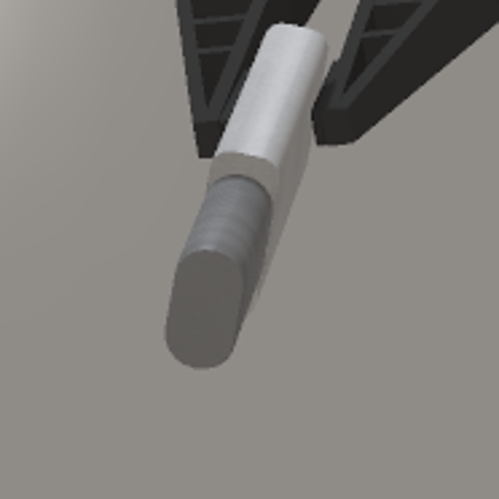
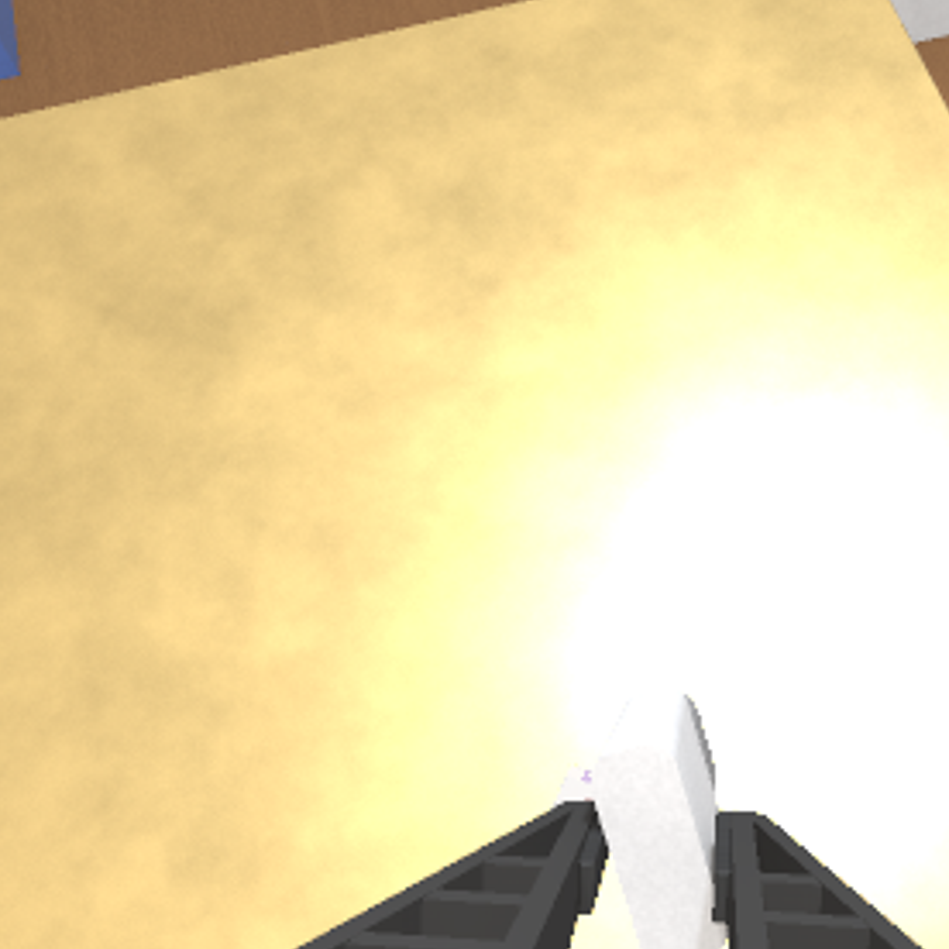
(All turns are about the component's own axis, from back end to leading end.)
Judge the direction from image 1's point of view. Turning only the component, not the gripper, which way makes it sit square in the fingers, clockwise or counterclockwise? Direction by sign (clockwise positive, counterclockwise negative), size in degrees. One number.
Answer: -20
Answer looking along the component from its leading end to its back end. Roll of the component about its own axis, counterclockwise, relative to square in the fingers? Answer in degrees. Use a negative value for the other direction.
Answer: -20
